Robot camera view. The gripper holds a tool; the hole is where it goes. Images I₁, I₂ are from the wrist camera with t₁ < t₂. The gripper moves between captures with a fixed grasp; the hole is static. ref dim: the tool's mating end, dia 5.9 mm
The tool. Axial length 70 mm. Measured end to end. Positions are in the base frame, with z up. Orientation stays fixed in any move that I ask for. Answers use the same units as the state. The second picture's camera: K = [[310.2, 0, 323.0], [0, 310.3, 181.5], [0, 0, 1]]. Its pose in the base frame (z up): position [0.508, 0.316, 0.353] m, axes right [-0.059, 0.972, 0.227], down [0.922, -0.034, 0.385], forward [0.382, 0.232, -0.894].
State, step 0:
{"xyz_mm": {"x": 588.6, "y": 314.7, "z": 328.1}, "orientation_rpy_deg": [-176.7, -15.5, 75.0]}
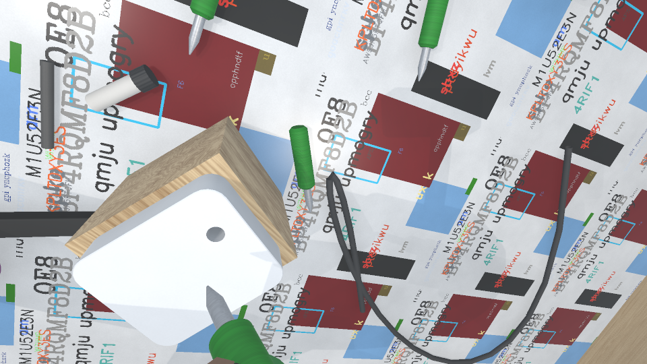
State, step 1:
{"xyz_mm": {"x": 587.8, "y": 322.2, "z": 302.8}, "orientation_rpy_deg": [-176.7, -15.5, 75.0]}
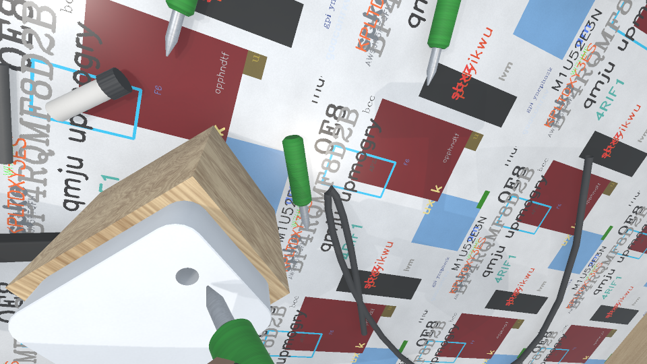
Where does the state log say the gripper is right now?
{"x": 587.8, "y": 322.2, "z": 302.8}
